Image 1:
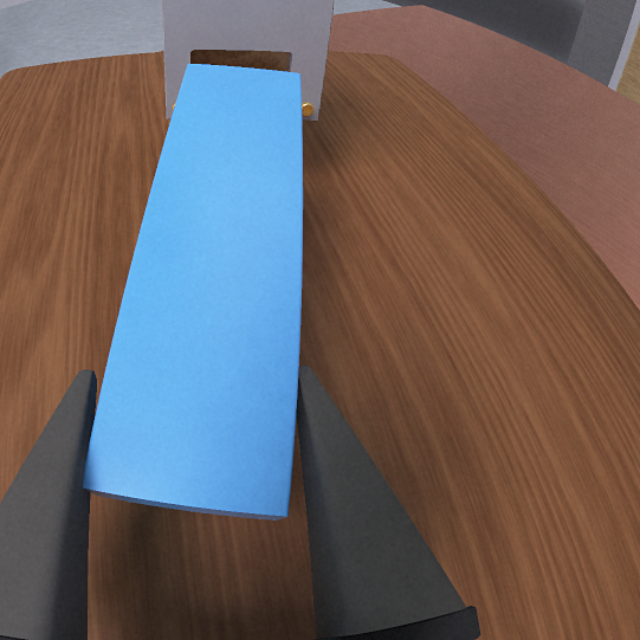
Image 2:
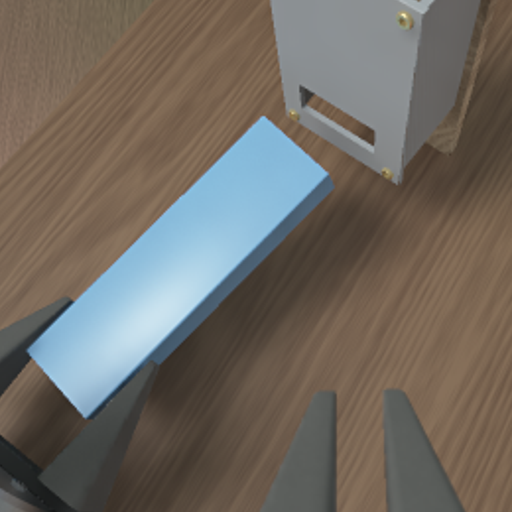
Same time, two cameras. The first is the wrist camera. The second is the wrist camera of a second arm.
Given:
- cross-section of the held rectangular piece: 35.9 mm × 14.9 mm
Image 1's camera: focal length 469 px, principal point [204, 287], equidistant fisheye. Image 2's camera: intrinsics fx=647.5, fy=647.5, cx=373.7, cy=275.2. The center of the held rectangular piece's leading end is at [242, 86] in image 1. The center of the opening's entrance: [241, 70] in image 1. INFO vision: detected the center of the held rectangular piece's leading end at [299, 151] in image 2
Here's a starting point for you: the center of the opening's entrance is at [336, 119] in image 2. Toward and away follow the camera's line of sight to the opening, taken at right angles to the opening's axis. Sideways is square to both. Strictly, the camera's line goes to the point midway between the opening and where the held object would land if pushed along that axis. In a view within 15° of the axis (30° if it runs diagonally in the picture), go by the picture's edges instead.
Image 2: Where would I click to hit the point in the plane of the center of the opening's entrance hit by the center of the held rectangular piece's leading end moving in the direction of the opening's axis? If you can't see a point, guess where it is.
[333, 113]
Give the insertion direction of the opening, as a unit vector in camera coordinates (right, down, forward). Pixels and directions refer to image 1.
[-0.03, -0.73, 0.68]
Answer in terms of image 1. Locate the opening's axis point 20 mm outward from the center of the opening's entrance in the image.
[247, 90]
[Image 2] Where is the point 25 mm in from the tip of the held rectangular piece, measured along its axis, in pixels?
[253, 197]
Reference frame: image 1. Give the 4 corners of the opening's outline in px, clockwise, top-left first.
[190, 50], [292, 52], [288, 91], [190, 89]
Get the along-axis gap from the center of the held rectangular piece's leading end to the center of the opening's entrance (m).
0.0221
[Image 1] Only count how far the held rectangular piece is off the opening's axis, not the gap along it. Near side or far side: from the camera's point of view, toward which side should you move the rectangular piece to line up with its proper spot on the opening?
Far side
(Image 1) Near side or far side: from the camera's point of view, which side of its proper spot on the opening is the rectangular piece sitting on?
Near side
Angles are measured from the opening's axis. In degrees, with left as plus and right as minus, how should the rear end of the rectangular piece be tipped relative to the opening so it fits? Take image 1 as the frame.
-12°
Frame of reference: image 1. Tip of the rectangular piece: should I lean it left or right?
Left.
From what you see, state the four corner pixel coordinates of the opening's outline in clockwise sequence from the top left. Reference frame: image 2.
[298, 83], [375, 131], [373, 153], [301, 108]
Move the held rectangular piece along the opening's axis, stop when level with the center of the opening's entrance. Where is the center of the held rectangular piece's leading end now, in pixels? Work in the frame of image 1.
[236, 64]
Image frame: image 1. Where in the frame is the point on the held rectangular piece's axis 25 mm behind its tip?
[236, 134]
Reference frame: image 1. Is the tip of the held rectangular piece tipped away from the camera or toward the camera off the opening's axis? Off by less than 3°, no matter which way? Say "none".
toward
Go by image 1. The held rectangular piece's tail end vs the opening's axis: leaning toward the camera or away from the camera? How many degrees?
9° away
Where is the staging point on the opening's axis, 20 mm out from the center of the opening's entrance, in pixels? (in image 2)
[306, 153]
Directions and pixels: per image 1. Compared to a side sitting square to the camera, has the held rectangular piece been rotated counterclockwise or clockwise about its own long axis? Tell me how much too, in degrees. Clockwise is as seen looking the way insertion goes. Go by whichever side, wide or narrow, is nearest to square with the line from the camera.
3° counterclockwise
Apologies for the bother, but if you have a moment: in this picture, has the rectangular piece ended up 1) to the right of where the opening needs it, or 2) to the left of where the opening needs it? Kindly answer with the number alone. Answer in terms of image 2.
2
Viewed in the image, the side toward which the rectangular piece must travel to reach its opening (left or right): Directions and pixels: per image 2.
Right
